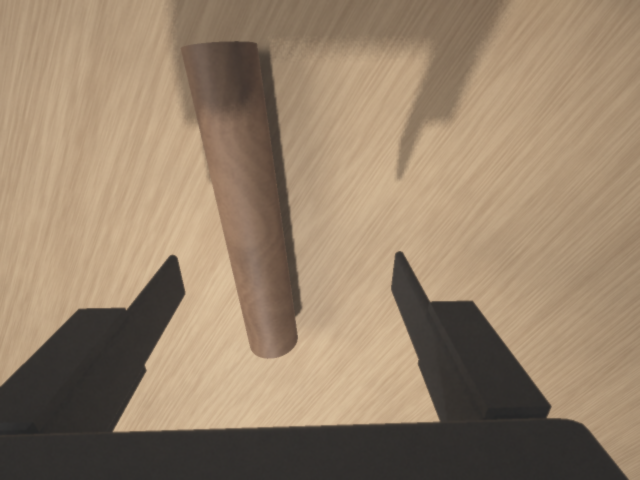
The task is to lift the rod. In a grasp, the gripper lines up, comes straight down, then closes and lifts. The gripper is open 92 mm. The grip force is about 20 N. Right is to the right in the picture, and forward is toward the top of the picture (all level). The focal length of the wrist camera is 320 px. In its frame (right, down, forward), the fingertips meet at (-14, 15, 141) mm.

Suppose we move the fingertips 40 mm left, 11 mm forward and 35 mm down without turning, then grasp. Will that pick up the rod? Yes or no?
Yes

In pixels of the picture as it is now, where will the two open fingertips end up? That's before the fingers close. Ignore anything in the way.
(122, 221) and (302, 218)

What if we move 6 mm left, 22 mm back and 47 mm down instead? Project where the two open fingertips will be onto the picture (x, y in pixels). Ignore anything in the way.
(207, 263) and (361, 261)

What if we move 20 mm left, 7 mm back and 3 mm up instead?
(137, 291) and (347, 287)
